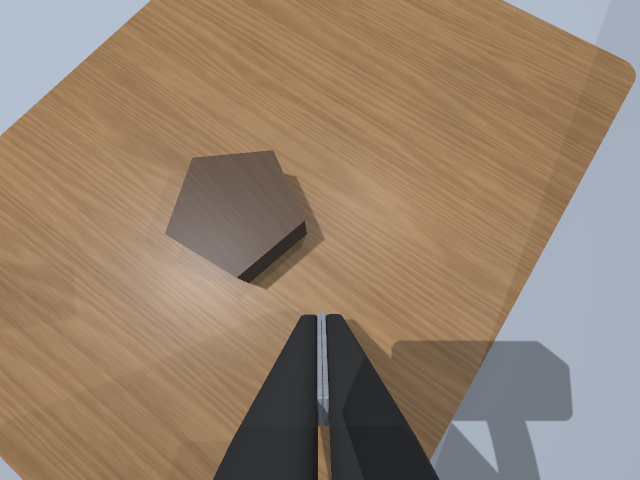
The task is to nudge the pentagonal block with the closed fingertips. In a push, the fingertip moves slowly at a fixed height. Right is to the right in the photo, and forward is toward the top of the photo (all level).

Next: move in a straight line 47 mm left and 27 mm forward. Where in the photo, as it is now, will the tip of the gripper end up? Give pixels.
(214, 259)

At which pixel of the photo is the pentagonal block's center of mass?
(240, 214)

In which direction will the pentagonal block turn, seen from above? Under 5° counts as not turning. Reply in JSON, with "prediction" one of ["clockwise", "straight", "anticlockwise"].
{"prediction": "clockwise"}

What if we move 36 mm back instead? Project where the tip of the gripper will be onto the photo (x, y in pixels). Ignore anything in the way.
(321, 420)

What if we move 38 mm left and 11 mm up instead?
(219, 324)
